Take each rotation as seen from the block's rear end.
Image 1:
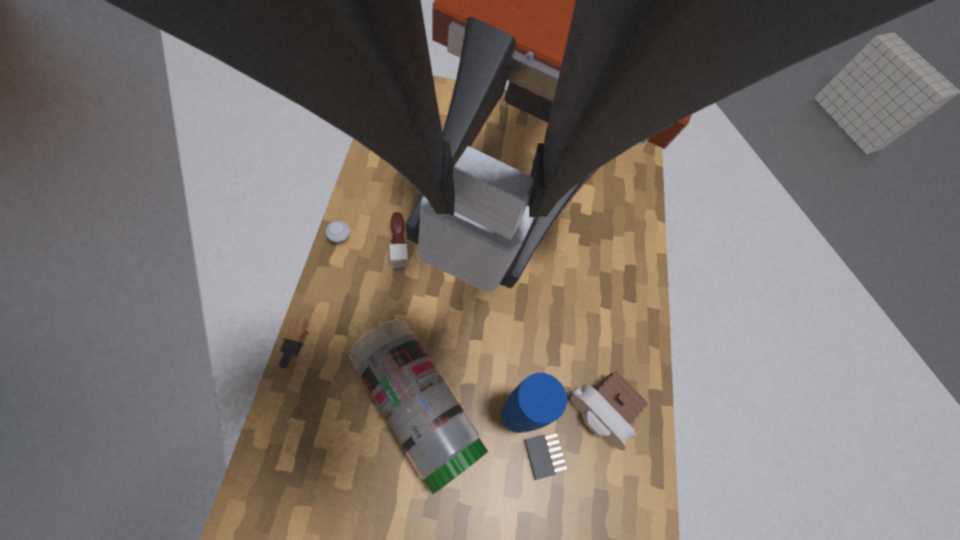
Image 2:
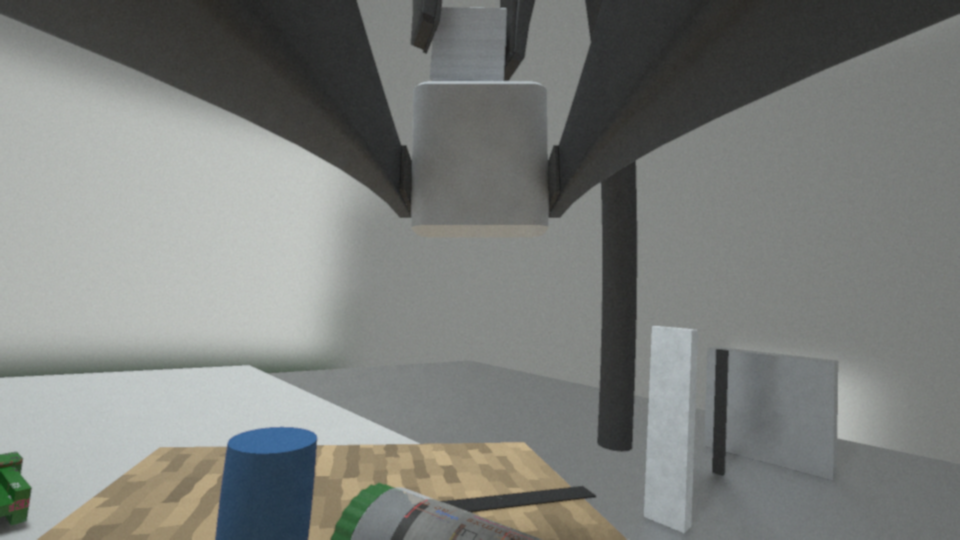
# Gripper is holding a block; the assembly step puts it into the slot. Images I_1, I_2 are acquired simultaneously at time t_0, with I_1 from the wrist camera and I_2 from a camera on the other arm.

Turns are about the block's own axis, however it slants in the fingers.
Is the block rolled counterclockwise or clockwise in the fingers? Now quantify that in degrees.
25 degrees clockwise
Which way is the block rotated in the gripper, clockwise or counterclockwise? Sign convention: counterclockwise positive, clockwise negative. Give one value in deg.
-25
